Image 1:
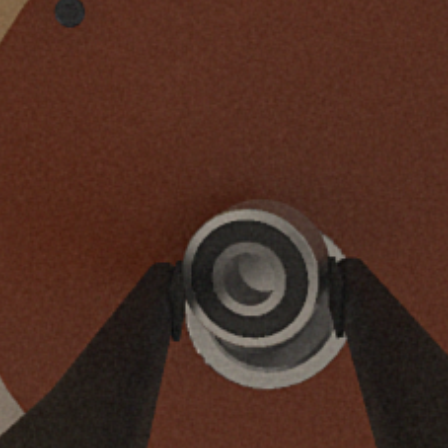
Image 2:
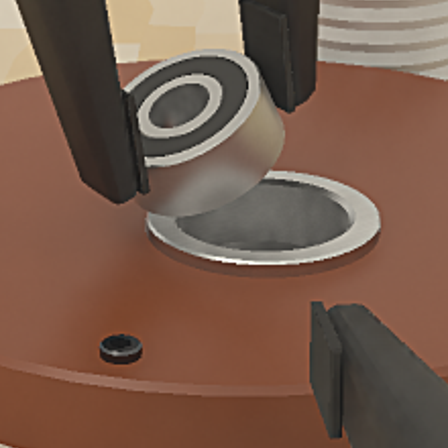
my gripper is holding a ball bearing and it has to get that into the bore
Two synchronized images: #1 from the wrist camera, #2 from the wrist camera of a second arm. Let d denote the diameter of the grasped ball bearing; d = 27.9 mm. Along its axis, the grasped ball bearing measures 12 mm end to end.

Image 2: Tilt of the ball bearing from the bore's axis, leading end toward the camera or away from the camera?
away
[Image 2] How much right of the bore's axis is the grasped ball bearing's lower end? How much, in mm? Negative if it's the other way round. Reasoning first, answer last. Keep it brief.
Leading end at (204, 155), bore at (262, 212)
Gap along the axis ≈ 7.7 mm
Pushed straight in, it lands at (204, 198)
Its miss has a component of 58.3 px left
Scale that way ≈ 6.06 px/mm
Offset = 58.3 / 6.06 = 9.6 mm
Final answer: -9.6
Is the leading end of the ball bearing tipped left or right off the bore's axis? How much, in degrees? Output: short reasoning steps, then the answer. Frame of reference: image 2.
Leading end at (204, 155)
10 mm back along its center line: (182, 112)
If it were straight, that would be at (205, 98)
The difference has a component of 22.1 px left
At about 6.17 px/mm, that's 22.1 / 6.17 = 3.6 mm
Its back end leans asin(3.6 / 10) = 21° that way, so its leading end points right
Final answer: right, 21 deg
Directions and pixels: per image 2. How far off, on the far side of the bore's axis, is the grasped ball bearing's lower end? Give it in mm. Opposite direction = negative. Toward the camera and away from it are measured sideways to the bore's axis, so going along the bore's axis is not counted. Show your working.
Image 2: leading end at (204, 155), bore at (262, 212)
Image 1: leading end at (263, 266), bore at (273, 305)
Let g be the gap along the axis, d the offset away from image 2's camera, and s the offset to the right in image 2
s ≈ -9.6 mm
In image 2 it looks 9.3 mm out along the axis: 0.92 g + 0.4 d + 0.01 s = 9.3
In image 1 it looks -4.5 mm across the axis (down is positive): -0.99 d - 0.13 s = -4.5
Solving: g = 7.7 mm, d = 5.8 mm
Final answer: +5.8
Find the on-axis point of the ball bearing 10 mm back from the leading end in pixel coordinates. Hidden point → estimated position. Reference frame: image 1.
(250, 277)
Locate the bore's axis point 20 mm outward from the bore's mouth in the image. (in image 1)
(298, 330)
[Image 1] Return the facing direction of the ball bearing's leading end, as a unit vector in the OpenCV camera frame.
[0.33, -0.21, 0.92]
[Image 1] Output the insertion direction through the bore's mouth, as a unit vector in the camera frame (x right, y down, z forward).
[-0.16, -0.18, 0.97]
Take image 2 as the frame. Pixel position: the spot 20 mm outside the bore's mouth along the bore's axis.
(265, 97)
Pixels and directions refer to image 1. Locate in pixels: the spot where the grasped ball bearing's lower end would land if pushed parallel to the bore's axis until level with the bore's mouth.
(254, 259)
